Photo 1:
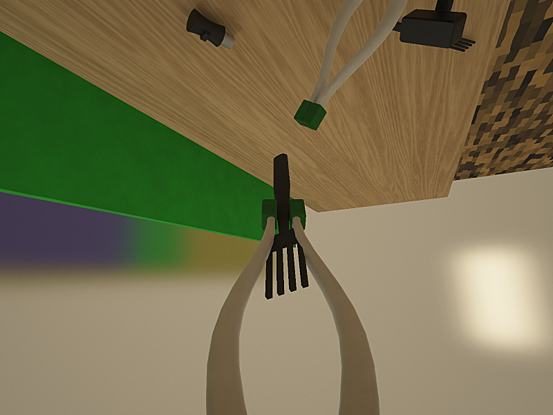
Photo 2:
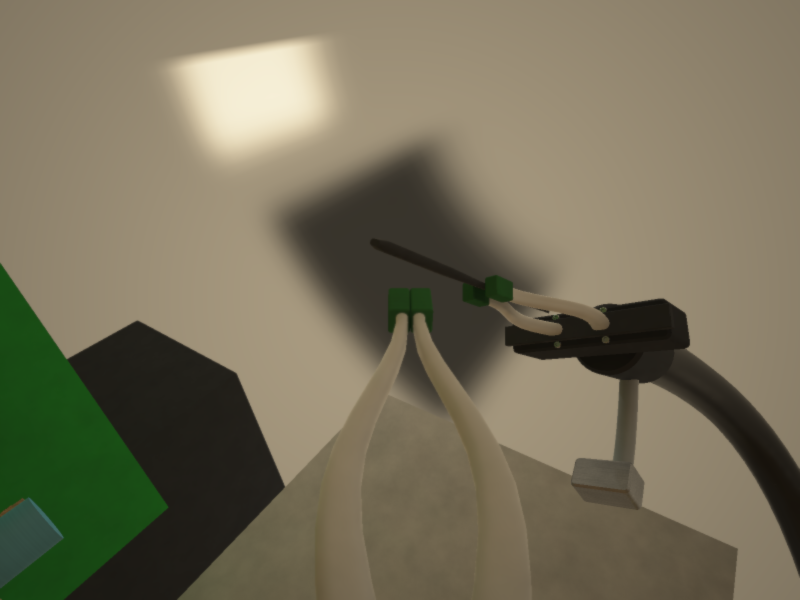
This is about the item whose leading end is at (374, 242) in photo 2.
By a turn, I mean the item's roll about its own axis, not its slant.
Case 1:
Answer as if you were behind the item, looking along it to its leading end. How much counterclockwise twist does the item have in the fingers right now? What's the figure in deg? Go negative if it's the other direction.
26
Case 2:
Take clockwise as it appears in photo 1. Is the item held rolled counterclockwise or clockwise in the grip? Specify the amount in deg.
counterclockwise, 26 deg
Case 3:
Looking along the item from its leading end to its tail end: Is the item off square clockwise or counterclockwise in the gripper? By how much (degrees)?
clockwise, 26 deg
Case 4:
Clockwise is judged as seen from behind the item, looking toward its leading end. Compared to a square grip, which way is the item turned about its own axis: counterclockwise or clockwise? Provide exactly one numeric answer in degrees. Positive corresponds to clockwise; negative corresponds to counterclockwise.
-26
